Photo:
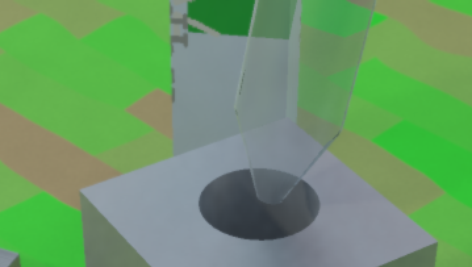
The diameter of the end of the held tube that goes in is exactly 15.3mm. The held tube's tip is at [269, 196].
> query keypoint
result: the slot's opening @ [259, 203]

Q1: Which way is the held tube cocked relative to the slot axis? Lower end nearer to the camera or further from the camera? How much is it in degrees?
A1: nearer, 3°
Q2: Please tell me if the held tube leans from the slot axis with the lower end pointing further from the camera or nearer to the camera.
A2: nearer
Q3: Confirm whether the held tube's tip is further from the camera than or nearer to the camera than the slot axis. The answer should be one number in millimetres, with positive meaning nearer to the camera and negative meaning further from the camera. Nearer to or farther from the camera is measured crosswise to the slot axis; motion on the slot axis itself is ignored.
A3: 0
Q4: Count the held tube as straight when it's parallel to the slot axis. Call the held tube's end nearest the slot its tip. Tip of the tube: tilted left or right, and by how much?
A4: Left by 10°
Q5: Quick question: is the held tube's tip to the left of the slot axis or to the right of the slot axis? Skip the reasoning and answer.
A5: right
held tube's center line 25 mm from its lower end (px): [305, 41]
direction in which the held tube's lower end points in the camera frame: [-0.17, 0.77, 0.62]
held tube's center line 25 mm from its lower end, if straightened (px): [274, 42]
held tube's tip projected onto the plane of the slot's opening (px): [269, 204]
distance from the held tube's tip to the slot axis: 2 mm
